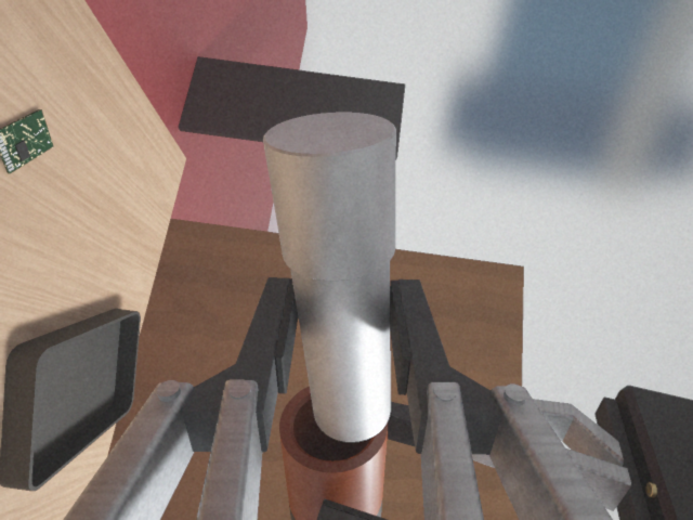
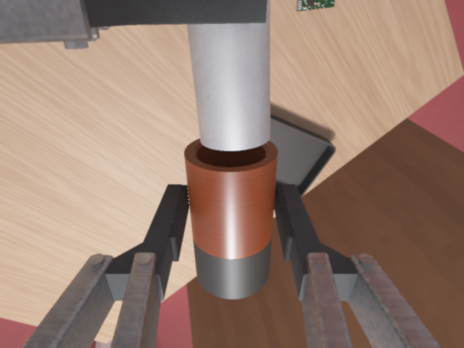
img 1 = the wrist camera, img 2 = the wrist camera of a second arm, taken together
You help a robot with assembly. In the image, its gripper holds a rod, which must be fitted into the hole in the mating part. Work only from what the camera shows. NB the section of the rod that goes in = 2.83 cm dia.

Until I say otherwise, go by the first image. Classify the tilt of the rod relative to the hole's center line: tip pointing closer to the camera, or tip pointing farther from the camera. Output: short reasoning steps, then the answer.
Tip at (351, 407)
50 mm back along its center line: (343, 302)
If it were straight, that would be at (352, 298)
The difference has a component of 3.3 px closer to the camera
At about 1.99 px/mm, that's 3.3 / 1.99 = 1.7 mm
Its back end leans asin(1.7 / 50) = 2° that way, so its tip points farther from the camera
Answer: farther
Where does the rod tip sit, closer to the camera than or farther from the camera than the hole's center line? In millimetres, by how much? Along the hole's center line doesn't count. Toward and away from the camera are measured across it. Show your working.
The first image: tip at (351, 407), hole at (333, 421)
The second image: tip at (235, 137), hole at (230, 149)
Let g be the gap along the axis, d the offset away from the first image's camera, and s the offset to the right in the first image
s ≈ 6.9 mm
In the first image it looks 4.8 mm out along the axis: 0.61 g + 0.79 d - 0.03 s = 4.8
In the second image it looks 4.9 mm out along the axis: 0.91 g + 0.12 d - 0.39 s = 4.9
Solving: g = 8.4 mm, d = -0.1 mm
Answer: closer, 0.1 mm
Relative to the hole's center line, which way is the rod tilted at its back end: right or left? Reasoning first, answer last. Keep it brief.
Tip at (351, 407)
50 mm back along its center line: (343, 302)
If it were straight, that would be at (352, 298)
The difference has a component of 9.3 px left
At about 3.26 px/mm, that's 9.3 / 3.26 = 2.9 mm
Its back end leans asin(2.9 / 50) = 3° that way, so its tip points right
Answer: left
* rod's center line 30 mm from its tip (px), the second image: (230, 58)
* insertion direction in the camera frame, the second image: [0.01, 0.87, 0.49]
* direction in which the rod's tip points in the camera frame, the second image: [0.06, 0.89, 0.45]
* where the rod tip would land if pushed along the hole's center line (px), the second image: (235, 156)
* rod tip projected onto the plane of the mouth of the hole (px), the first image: (351, 421)
